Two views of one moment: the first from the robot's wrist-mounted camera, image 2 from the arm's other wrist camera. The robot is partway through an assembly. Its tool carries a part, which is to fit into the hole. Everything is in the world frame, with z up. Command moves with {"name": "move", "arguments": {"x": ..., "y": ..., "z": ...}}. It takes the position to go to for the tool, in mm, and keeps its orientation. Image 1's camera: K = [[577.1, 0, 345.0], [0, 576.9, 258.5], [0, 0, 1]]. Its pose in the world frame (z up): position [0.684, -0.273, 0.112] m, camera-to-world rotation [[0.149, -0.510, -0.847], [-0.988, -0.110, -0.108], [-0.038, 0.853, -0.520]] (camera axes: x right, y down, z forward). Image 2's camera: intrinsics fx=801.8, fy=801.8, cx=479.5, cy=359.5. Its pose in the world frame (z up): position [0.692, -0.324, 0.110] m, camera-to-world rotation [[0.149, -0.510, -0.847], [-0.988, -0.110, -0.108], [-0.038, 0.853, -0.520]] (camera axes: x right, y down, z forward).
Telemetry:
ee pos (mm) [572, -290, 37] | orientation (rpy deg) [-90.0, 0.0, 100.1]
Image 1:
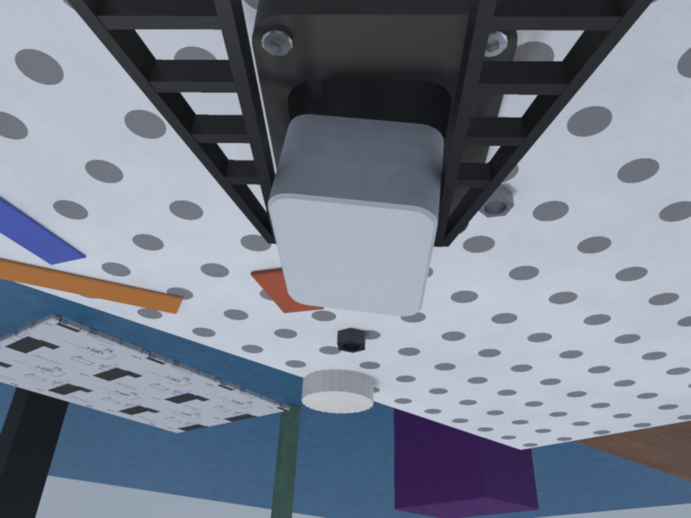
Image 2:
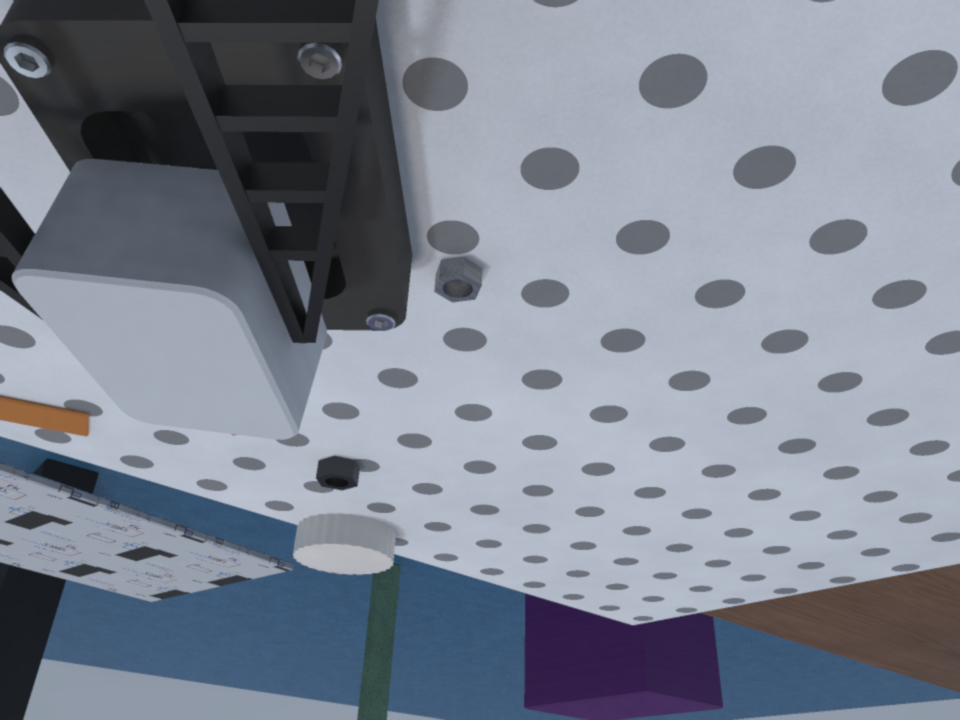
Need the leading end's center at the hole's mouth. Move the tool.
{"name": "move", "arguments": {"x": 572, "y": -291, "z": 28}}

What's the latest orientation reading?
[-90.0, 0.0, 100.1]
